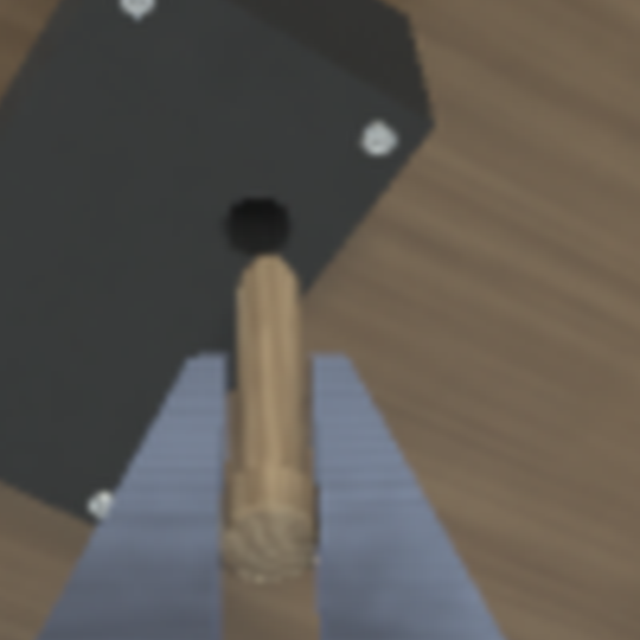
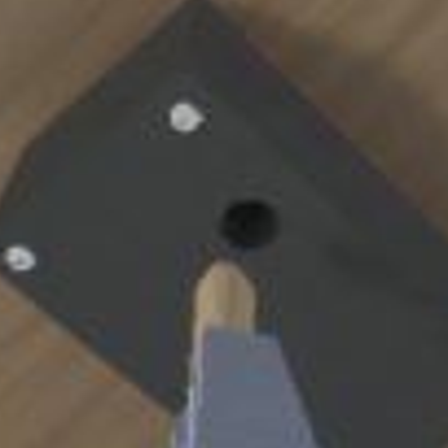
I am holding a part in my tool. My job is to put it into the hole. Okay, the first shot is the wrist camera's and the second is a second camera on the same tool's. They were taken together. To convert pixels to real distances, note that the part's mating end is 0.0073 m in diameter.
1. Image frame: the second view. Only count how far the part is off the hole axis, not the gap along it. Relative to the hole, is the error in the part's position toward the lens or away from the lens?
Toward the lens
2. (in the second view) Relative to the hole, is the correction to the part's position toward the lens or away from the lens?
Away from the lens
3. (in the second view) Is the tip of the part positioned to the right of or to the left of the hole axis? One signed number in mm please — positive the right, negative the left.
-4
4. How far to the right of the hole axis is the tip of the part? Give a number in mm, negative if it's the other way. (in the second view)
-4
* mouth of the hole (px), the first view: (257, 228)
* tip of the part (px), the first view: (268, 270)
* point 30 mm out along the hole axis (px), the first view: (255, 353)
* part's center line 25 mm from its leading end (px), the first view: (268, 389)
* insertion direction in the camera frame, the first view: [-0.02, -0.55, 0.83]
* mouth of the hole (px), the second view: (250, 226)
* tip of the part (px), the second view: (224, 275)
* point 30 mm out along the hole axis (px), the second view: (253, 342)
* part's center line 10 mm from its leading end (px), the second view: (223, 317)
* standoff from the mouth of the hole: 18 mm
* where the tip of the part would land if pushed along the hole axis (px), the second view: (226, 212)
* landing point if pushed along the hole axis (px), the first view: (268, 201)
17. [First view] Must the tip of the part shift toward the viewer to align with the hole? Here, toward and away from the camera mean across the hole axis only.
no
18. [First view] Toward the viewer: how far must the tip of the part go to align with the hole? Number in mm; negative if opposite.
-4
